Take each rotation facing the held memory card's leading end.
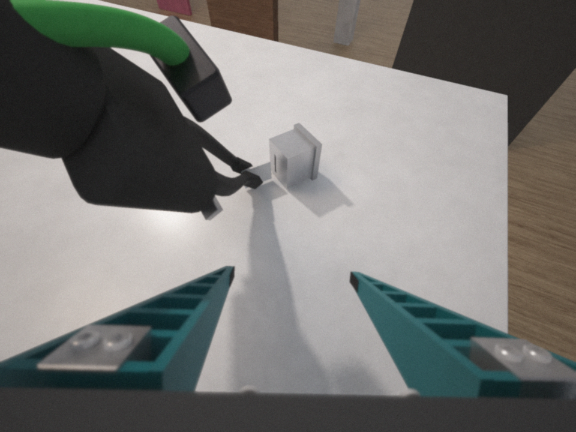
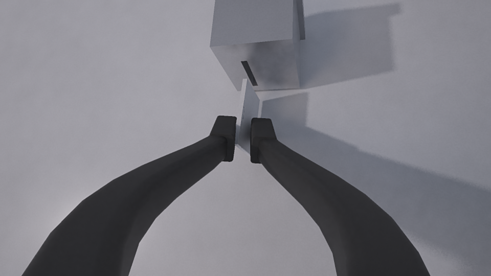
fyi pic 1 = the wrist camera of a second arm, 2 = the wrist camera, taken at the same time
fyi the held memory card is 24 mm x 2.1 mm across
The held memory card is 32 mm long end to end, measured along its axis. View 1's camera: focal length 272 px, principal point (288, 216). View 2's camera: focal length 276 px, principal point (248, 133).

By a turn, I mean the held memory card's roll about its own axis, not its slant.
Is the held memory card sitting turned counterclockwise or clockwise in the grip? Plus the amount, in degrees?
19° clockwise
